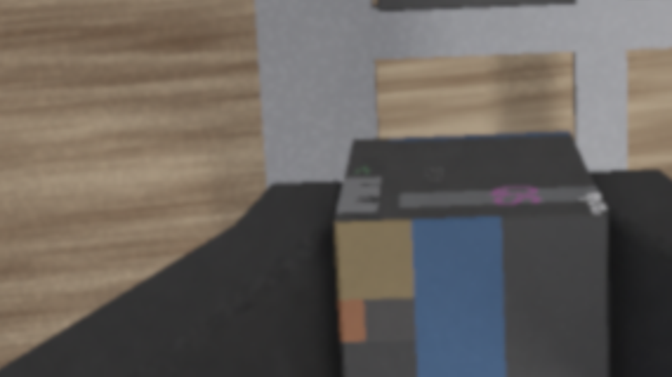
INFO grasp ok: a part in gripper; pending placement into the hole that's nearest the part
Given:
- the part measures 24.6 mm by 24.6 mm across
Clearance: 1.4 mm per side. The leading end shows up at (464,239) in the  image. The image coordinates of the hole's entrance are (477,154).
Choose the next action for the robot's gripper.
Shift the part 2.7 mm right and 2.4 mm up in the image. Then guide it straight in.
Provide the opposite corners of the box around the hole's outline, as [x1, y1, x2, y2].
[374, 51, 578, 253]
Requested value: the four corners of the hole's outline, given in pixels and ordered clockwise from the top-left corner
(374,59), (575,51), (578,246), (383,253)
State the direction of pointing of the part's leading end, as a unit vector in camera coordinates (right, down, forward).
[0.01, -0.26, 0.97]
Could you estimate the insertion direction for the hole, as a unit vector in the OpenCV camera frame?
[0.01, -0.26, 0.97]
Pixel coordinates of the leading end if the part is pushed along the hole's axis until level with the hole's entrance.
(457,171)
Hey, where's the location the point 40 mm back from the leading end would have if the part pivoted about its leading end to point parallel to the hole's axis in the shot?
(475,346)
